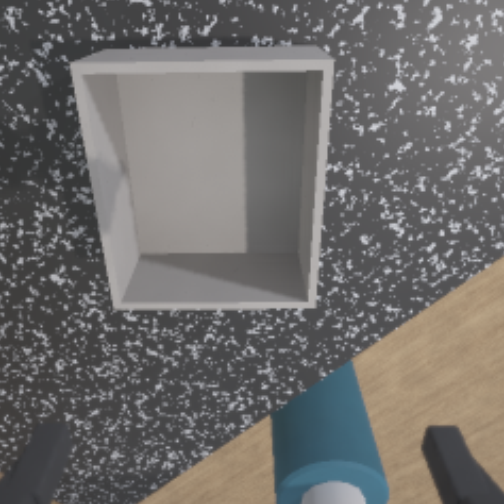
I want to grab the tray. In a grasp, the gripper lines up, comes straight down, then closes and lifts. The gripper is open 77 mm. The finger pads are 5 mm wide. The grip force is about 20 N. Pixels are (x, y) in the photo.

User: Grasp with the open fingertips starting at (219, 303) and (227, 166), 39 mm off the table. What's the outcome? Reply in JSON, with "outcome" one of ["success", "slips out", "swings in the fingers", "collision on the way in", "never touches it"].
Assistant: {"outcome": "success"}
